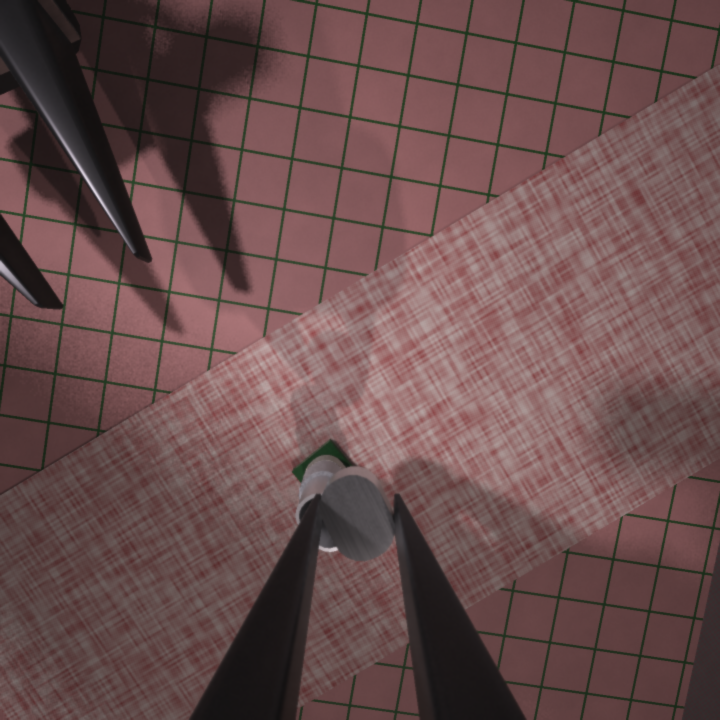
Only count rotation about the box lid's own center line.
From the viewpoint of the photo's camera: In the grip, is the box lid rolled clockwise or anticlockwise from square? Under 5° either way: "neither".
anticlockwise

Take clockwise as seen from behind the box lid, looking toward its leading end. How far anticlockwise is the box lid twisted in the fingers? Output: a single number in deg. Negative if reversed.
27

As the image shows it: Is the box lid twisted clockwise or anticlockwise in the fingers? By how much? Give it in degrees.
anticlockwise, 27°
